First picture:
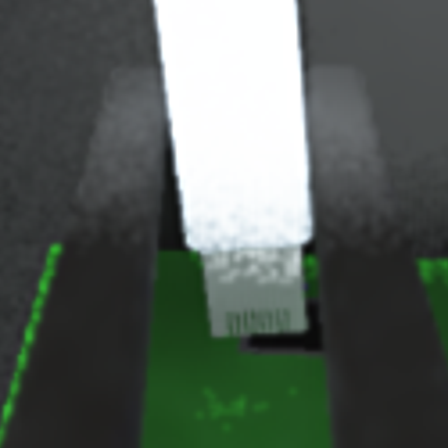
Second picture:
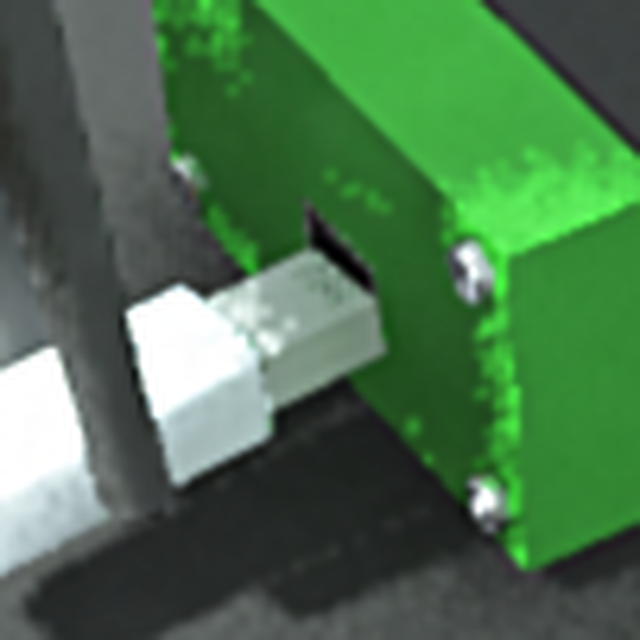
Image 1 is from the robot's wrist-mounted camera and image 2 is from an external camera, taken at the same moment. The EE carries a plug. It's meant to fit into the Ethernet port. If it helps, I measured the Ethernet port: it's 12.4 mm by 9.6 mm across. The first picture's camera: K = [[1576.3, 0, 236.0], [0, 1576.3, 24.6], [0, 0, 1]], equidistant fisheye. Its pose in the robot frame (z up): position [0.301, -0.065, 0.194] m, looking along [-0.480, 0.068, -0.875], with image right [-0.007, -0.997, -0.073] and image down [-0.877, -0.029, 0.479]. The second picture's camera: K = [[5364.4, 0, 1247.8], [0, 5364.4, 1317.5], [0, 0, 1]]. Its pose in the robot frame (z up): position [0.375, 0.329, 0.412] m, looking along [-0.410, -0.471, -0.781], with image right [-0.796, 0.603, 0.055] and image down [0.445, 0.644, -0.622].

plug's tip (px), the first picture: (259,318)
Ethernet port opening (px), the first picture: (297,331)
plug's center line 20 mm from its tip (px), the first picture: (245,187)
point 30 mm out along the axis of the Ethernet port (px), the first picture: (301,131)
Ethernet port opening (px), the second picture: (342,268)
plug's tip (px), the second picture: (348,300)
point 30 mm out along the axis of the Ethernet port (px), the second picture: (86,376)
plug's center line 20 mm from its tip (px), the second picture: (187,381)
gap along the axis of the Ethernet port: 2.1 mm
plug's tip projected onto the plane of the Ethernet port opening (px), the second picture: (366,292)
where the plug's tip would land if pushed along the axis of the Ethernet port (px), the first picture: (259,331)
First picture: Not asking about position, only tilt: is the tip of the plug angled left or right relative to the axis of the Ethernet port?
right
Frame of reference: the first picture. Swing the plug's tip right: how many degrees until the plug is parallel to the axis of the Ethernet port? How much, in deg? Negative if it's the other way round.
-5
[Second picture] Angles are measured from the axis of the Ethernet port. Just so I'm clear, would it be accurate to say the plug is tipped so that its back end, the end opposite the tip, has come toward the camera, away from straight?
Yes
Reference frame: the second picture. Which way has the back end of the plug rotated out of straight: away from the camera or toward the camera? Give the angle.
Toward the camera, 3°
